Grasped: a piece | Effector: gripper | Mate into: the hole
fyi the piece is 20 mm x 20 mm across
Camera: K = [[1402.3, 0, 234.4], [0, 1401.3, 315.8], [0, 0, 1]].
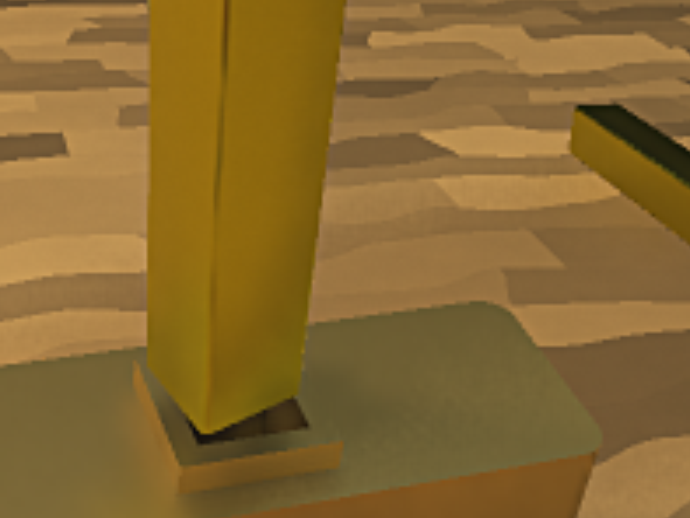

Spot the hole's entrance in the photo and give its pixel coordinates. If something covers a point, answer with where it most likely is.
(236, 398)
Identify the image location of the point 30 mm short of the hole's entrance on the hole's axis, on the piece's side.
(252, 260)
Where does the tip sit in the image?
(222, 376)
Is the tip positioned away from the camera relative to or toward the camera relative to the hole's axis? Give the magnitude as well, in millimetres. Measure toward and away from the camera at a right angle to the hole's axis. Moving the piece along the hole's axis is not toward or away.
toward, 2.1 mm
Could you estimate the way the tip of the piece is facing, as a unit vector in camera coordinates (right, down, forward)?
[-0.05, 0.72, 0.70]
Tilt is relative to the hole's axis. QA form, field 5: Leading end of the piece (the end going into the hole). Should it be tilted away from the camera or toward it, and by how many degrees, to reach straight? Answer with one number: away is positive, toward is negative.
-7°
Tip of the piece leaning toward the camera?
No
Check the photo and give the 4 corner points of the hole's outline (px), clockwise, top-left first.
(165, 369), (272, 354), (310, 427), (198, 445)
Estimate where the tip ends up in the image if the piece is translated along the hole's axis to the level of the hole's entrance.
(219, 404)
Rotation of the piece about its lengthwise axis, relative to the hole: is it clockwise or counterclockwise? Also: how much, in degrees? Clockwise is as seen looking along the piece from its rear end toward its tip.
counterclockwise, 15°
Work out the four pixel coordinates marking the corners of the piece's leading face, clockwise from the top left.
(143, 361), (239, 321), (302, 392), (203, 436)
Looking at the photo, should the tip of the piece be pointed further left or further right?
It should be pointed further left.
